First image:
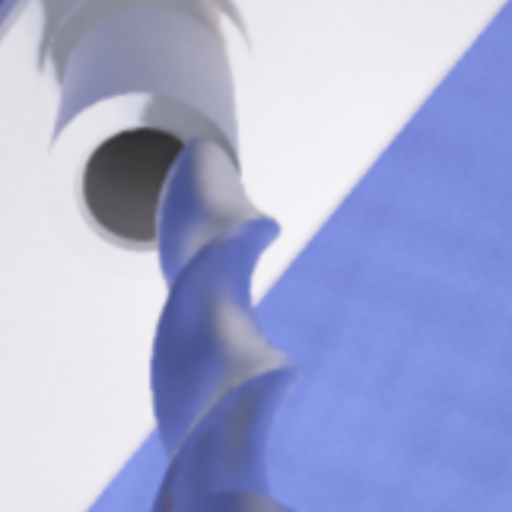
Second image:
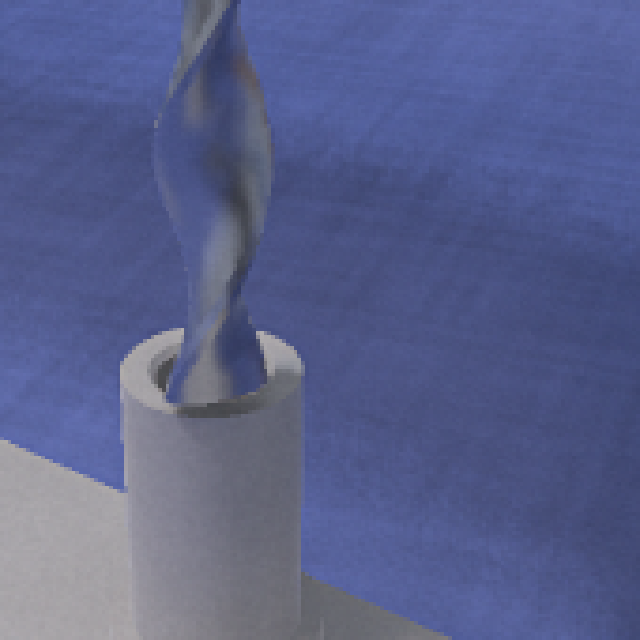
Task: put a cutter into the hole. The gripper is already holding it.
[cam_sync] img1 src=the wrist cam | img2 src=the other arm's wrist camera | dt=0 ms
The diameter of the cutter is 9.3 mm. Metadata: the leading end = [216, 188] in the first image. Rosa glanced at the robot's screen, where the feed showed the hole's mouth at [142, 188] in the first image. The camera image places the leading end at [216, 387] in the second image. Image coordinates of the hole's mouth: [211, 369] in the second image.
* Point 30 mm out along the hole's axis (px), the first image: [132, 356]
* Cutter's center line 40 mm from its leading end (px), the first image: [227, 437]
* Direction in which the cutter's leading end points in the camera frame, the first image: [0.05, -0.36, 0.93]
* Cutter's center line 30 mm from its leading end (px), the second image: [210, 39]
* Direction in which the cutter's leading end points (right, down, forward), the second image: [0.01, 0.91, 0.41]
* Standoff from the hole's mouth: 1.6 mm
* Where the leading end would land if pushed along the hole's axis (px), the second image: [216, 404]
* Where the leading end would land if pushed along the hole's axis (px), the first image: [216, 181]
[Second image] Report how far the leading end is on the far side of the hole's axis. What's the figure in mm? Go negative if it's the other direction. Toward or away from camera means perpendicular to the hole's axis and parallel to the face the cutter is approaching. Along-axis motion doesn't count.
-5.8
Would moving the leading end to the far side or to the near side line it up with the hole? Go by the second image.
Far side
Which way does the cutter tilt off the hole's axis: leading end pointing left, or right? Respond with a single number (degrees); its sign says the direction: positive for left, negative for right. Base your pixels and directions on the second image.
0.0
